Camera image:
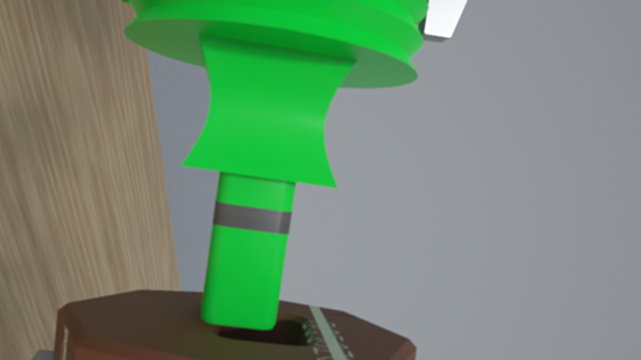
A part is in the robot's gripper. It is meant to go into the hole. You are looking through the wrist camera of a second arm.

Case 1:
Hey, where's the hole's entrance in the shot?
[263, 324]
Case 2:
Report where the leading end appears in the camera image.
[236, 311]
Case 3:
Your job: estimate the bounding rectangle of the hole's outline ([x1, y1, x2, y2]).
[217, 308, 310, 344]
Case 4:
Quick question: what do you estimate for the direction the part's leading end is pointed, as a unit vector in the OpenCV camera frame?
[-0.14, 0.98, 0.10]
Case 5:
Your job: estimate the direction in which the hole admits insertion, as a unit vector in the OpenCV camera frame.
[-0.12, 0.99, 0.06]
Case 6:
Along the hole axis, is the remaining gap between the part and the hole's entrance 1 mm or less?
Yes
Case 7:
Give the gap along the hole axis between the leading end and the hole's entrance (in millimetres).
1
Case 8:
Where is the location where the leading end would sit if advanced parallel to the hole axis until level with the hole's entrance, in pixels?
[235, 315]
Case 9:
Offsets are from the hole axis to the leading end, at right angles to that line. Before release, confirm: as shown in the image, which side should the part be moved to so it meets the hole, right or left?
Right
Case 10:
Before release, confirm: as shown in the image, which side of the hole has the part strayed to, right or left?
Left
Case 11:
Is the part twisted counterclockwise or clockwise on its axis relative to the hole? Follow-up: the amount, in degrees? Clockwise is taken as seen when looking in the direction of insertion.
3° counterclockwise
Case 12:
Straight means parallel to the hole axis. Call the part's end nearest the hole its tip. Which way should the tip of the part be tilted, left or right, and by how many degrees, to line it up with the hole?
Right, 2 degrees
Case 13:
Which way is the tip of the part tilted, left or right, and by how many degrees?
Left, 2 degrees
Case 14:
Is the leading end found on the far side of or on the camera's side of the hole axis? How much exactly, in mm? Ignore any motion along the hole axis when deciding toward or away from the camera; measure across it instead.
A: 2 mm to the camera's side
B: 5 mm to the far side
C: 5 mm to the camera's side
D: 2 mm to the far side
B
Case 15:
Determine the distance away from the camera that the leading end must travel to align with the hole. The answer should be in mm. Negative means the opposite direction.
-5
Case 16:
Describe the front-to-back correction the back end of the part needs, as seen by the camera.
Leaning away from the camera
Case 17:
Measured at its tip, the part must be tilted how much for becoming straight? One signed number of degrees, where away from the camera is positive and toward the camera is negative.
-2°
